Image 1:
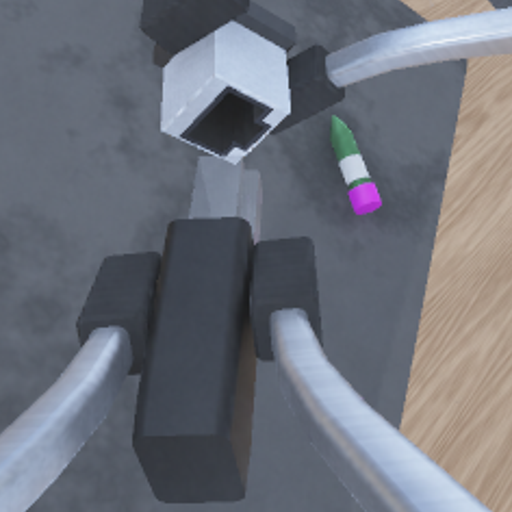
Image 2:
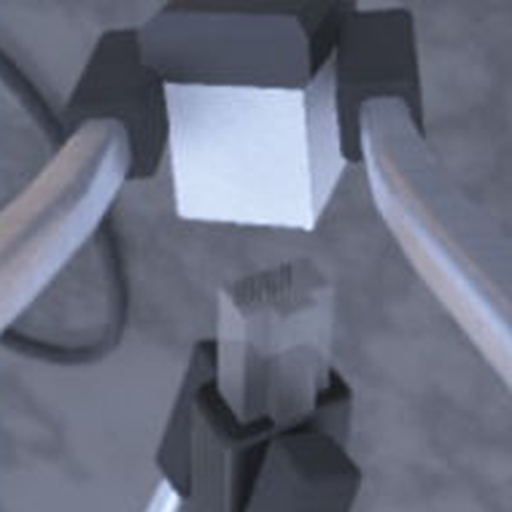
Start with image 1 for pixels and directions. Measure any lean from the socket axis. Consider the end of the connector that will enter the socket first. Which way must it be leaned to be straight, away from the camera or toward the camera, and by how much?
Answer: Toward the camera, 4°
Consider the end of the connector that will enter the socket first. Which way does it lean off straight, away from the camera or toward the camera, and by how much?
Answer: Away from the camera, 4°
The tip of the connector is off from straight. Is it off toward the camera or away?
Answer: away
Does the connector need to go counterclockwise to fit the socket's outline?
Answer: No
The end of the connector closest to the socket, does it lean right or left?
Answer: It leans right.
